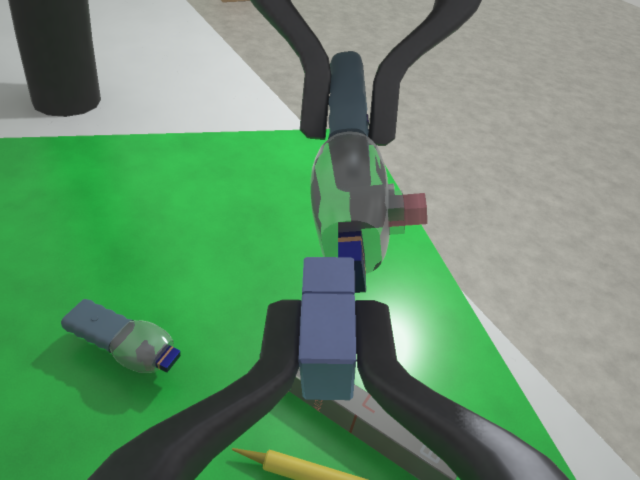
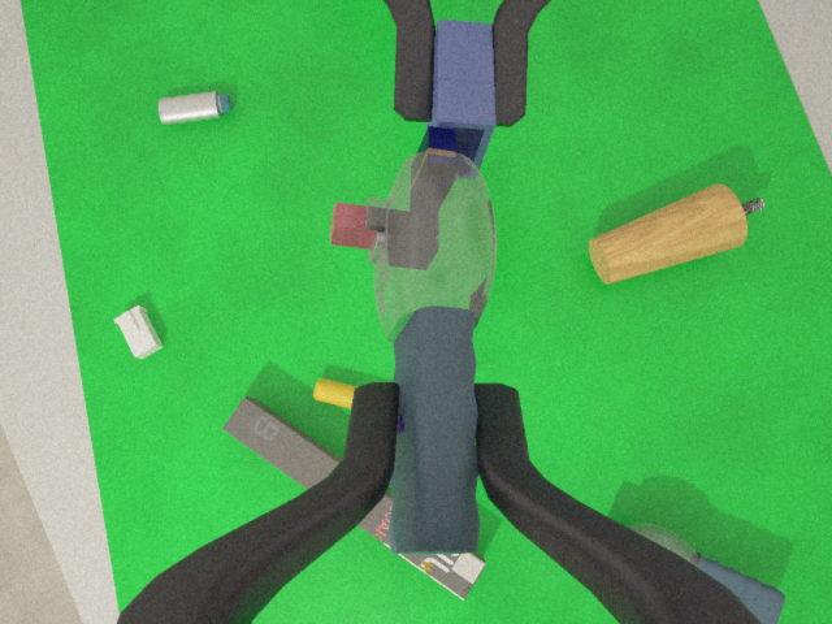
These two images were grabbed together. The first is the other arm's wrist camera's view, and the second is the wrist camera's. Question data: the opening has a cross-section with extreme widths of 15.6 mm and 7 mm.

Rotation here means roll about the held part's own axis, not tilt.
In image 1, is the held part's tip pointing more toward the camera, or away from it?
toward

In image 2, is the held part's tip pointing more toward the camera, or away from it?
away

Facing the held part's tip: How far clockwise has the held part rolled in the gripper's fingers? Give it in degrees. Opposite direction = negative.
-15.1

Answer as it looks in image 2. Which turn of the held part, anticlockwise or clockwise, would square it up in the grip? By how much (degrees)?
15.1° anticlockwise
